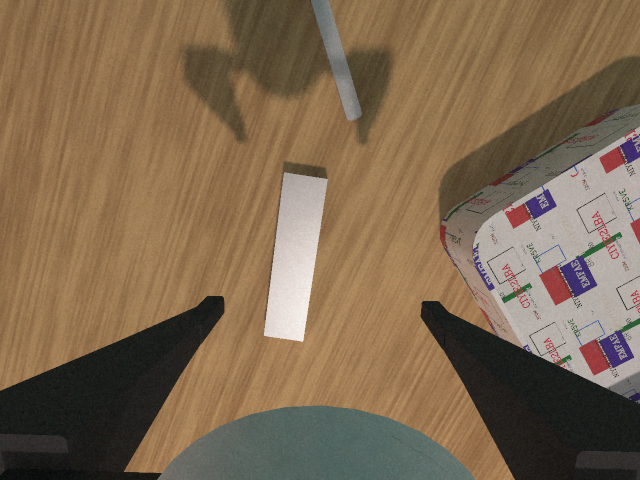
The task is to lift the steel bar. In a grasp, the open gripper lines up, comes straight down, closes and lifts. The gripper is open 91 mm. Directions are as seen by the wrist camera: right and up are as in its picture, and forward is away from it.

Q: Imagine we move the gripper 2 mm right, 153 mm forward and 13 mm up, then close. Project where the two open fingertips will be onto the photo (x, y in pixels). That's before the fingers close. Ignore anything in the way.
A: [275, 257] and [371, 259]

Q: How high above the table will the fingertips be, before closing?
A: 6 mm

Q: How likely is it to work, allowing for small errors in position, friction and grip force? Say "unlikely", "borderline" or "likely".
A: borderline

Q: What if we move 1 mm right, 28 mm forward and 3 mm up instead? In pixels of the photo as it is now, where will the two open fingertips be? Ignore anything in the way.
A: [241, 288] and [406, 292]

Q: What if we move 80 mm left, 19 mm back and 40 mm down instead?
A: [12, 414] and [236, 420]
